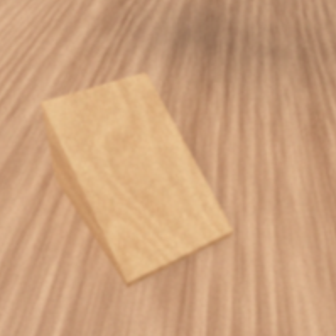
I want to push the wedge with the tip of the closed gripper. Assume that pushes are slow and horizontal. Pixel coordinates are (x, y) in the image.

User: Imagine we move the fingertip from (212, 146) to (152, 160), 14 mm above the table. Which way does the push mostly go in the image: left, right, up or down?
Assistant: left

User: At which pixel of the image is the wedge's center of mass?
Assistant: (126, 168)

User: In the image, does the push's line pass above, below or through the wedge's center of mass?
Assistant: Through it

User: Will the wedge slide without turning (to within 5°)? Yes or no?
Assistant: Yes
